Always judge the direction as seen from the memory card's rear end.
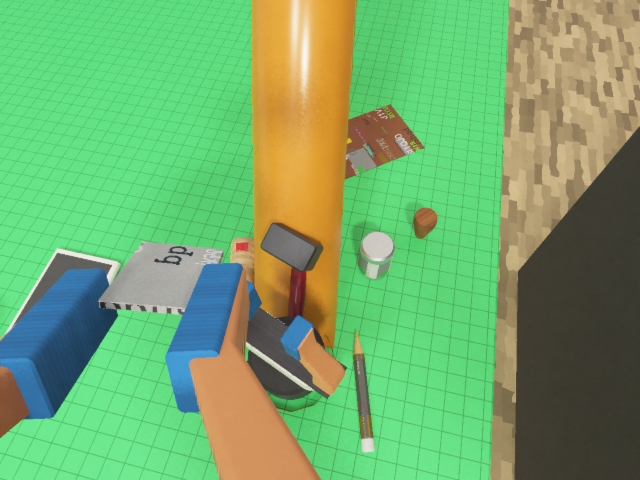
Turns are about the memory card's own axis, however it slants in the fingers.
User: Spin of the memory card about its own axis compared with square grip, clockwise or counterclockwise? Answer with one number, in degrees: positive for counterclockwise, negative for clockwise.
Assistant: -9.0
